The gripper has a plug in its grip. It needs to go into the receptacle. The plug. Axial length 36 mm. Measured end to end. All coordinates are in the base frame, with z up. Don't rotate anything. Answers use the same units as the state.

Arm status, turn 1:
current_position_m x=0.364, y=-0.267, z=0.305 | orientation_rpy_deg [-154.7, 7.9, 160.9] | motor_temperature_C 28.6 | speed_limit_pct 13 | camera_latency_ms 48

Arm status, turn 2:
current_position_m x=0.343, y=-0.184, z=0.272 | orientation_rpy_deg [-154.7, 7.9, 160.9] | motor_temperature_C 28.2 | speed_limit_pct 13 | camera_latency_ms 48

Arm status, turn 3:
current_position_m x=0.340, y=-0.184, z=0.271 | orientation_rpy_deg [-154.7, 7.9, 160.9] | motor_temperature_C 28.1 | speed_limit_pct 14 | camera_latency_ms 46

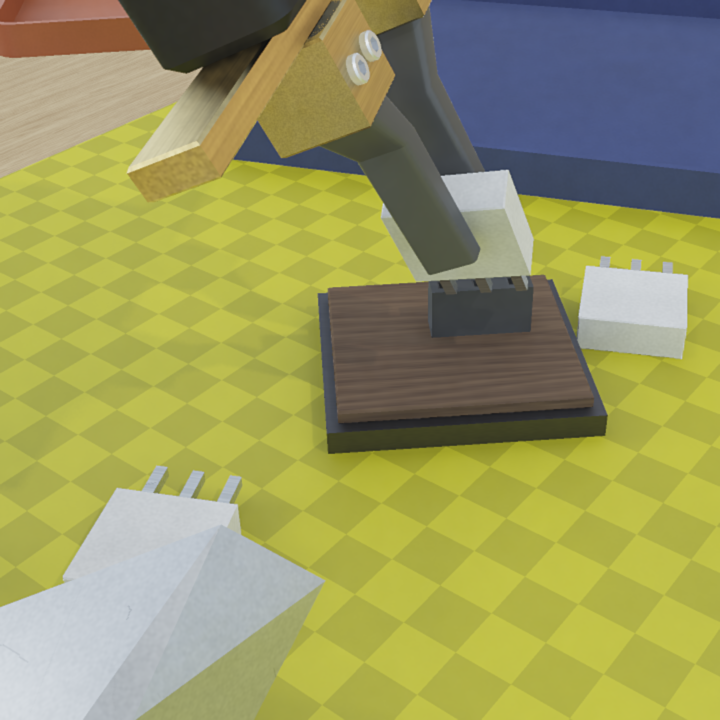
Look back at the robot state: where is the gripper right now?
x=0.340, y=-0.184, z=0.271

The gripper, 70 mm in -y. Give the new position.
x=0.340, y=-0.254, z=0.271

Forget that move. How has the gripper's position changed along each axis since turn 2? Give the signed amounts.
x=-0.003, y=0.000, z=-0.001
